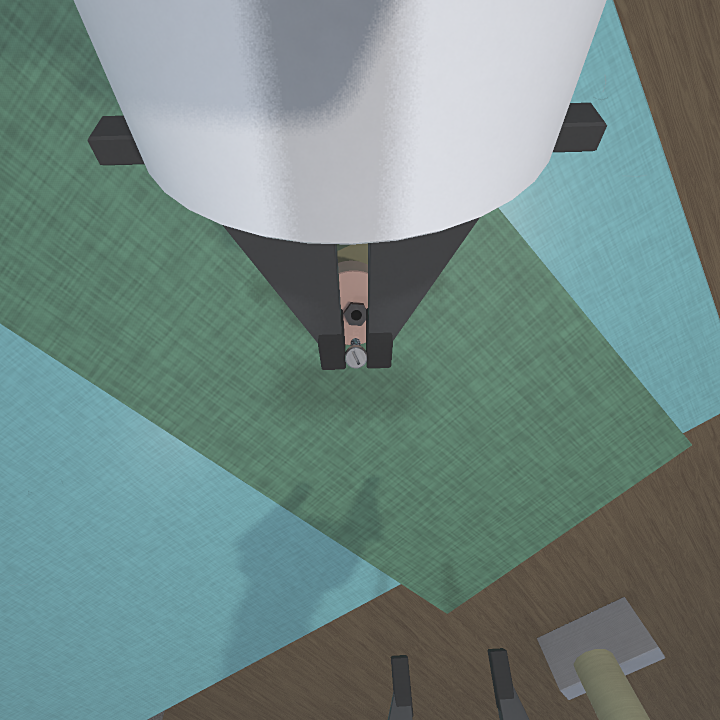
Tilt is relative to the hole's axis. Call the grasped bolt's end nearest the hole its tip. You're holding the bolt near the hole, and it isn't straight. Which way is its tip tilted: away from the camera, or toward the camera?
away
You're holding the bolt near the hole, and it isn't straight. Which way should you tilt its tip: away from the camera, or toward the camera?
toward
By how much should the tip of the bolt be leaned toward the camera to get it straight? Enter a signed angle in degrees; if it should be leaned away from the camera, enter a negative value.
11.3°
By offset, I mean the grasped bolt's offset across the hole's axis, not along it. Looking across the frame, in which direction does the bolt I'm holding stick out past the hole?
To the left.
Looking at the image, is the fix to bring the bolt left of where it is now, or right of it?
The fix is to bring it right.
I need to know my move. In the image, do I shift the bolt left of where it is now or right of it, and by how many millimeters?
Right of it, 2 mm
